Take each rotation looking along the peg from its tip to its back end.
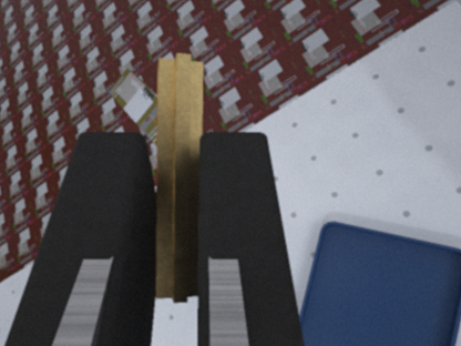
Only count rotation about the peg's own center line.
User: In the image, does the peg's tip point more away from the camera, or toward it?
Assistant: Away
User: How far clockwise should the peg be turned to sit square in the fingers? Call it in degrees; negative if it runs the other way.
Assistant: +13.0
